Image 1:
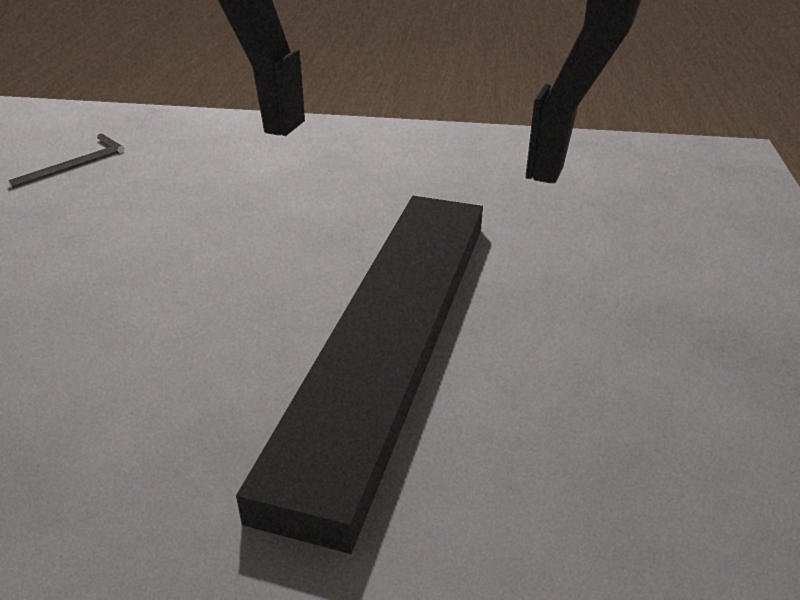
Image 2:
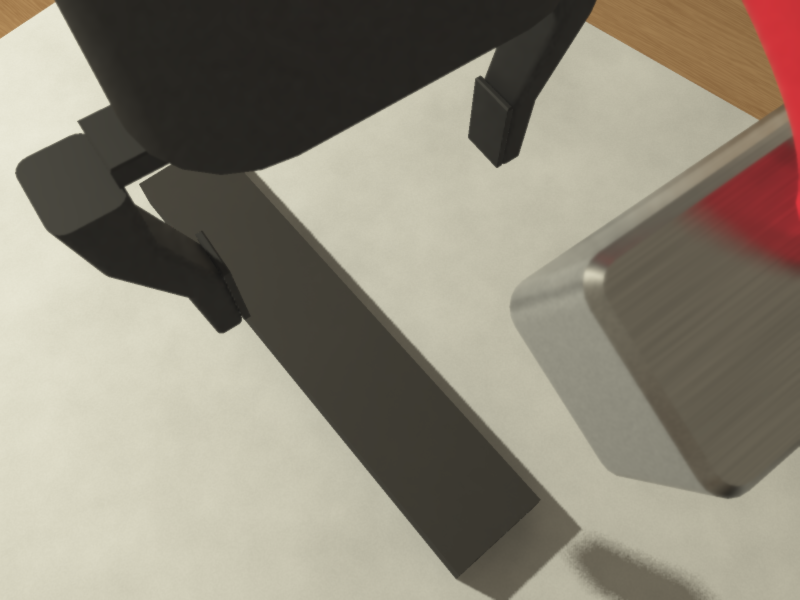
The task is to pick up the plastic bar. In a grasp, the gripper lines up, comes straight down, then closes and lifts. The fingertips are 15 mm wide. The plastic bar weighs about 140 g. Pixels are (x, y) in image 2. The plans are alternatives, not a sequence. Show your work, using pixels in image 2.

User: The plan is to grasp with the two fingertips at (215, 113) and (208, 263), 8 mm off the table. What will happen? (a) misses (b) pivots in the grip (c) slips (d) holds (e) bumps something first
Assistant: Way in: a finger hits the plastic bar at (219, 257).
Answer: e

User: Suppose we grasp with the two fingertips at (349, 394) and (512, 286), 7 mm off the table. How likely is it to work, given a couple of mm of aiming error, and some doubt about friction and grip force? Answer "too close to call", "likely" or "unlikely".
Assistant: Way in: a finger hits the plastic bar at (354, 402).
Answer: unlikely

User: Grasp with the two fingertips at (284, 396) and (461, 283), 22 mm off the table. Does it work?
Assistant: Way in: clear.
Between the pads: nothing. They close 5 mm short of it.
Answer: No
